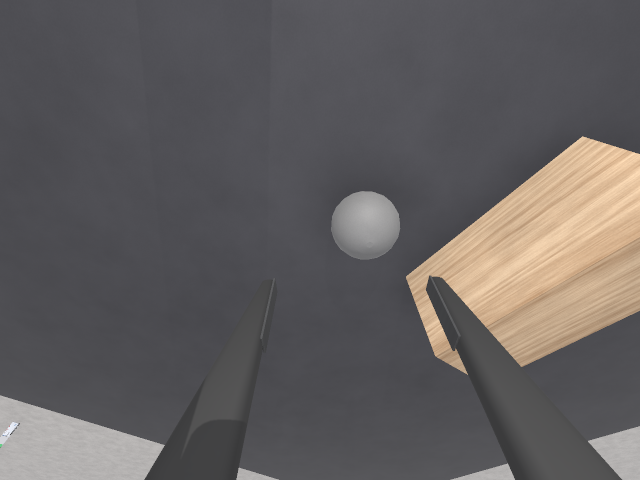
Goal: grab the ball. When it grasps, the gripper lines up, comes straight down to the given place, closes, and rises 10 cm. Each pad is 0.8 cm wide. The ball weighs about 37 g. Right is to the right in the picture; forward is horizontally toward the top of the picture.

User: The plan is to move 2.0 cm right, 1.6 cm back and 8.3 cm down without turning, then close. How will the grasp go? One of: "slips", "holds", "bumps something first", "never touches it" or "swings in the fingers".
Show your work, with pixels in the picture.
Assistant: Open fingertips: (322, 220) and (412, 218)
Their height above the table: 2.9 cm
Way in: clear.
The fingers overlap it by 2.0 cm from their tips.
Width at the pads: 4.7 cm
Once gripped, the pads press on it about 15° from head-on.
Weight: about 37 g
Center of mass: (364, 225), 0.7 cm horizontally from the middle of where it's gripped
The pads can hold that.
Answer: holds
